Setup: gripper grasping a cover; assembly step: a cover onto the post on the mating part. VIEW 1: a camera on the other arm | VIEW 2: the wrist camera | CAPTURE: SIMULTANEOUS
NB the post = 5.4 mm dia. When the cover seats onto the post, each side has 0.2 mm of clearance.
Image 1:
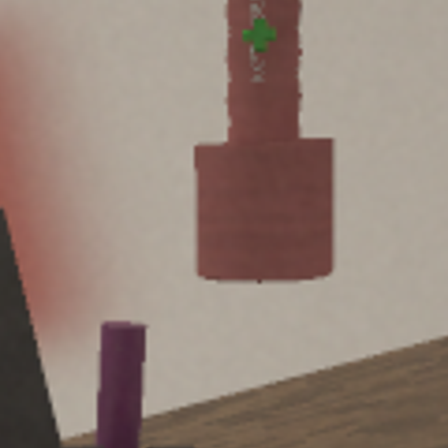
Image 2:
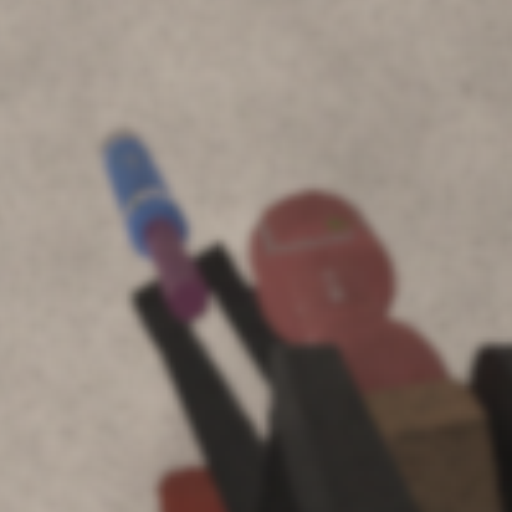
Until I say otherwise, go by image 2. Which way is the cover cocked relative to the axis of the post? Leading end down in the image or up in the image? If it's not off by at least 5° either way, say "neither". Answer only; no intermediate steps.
neither

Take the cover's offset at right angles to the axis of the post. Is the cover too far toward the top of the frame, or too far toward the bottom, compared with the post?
Too far toward the top

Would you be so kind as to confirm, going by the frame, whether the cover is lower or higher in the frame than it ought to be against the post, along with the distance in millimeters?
Higher, 7.9 mm

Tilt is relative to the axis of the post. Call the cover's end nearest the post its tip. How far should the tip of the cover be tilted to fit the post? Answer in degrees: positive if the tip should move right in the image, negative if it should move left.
-3°

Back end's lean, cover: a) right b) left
b
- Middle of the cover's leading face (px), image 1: (263, 274)
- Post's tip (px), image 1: (123, 324)
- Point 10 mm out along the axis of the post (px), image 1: (128, 241)
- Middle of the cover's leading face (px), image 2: (311, 251)
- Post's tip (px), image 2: (190, 301)
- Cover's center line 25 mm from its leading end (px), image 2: (339, 311)
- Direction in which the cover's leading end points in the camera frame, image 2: [0.03, -0.23, 0.97]
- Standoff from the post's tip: 6.6 mm
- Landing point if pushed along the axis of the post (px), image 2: (301, 240)
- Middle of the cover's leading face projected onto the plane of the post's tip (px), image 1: (260, 328)
